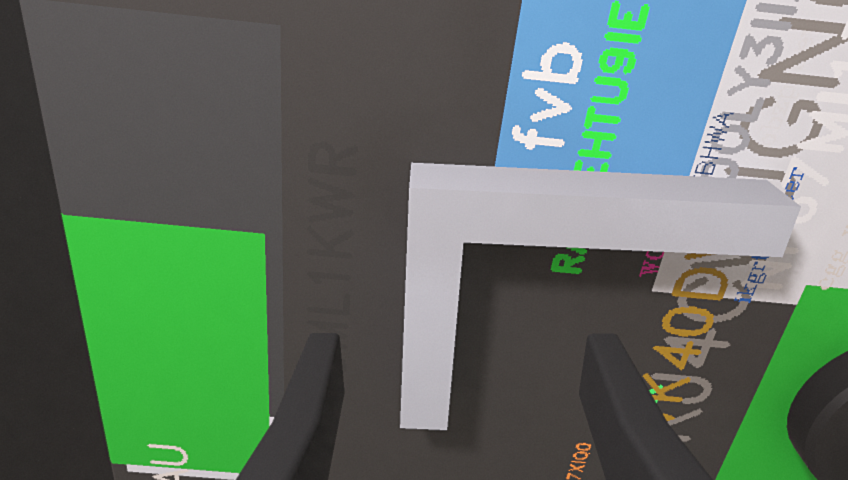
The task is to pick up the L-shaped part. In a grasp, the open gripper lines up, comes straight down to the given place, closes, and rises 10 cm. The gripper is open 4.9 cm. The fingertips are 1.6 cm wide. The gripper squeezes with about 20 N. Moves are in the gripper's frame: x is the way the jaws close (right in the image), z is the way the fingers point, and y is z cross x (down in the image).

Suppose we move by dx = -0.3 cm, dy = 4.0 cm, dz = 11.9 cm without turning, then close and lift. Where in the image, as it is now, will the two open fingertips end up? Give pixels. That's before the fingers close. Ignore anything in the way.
(379, 252) and (499, 252)

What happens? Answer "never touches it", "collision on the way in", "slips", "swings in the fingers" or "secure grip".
secure grip
